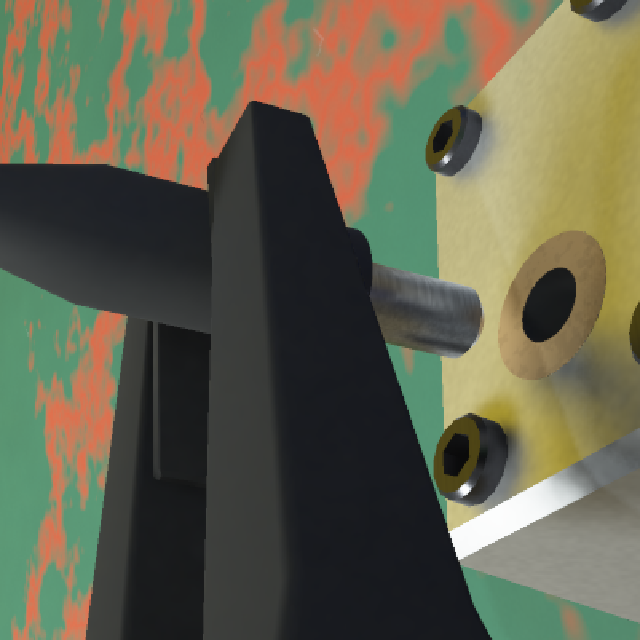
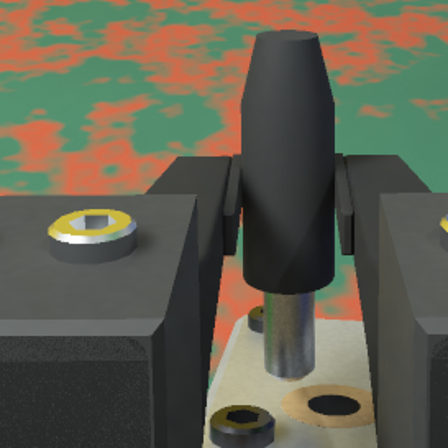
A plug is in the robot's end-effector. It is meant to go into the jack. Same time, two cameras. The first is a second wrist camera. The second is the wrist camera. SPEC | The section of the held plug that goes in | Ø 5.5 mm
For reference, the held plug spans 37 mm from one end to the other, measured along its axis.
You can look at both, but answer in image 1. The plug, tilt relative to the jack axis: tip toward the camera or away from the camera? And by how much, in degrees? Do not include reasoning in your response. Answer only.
4° away

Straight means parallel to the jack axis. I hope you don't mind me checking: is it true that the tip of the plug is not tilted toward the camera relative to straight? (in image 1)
Yes

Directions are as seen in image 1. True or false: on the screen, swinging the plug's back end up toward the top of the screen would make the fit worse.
False

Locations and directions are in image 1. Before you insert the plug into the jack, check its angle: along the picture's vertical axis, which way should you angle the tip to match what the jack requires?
Down

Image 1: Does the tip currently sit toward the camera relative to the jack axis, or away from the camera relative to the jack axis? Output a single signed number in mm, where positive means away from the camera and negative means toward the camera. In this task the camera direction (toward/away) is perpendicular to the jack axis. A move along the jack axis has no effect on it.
3.4

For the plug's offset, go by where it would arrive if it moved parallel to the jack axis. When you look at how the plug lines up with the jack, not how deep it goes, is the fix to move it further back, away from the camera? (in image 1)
No
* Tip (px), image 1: [468, 324]
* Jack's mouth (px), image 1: [548, 304]
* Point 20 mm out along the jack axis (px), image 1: [301, 206]
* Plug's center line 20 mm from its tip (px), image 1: [222, 266]
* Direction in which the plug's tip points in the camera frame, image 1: [0.94, 0.22, 0.26]
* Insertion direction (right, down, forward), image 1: [0.92, 0.34, 0.20]
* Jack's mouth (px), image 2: [333, 405]
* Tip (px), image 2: [289, 372]
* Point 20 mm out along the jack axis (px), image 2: [339, 219]
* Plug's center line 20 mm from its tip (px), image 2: [288, 193]
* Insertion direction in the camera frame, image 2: [-0.03, 1.00, 0.03]
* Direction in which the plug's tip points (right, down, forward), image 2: [0.01, 0.99, 0.16]
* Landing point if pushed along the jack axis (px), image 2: [288, 403]
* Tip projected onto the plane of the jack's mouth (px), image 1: [505, 338]

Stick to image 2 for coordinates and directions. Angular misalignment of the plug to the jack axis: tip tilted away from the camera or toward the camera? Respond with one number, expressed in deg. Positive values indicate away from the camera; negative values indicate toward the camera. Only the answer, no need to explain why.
8

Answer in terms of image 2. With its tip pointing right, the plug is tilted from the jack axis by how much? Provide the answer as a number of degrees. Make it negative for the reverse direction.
2

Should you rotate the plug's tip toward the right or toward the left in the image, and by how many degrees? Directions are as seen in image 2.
Toward the left, 2°

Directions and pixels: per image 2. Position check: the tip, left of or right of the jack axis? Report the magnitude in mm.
4.9 mm left

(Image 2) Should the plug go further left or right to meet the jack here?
right
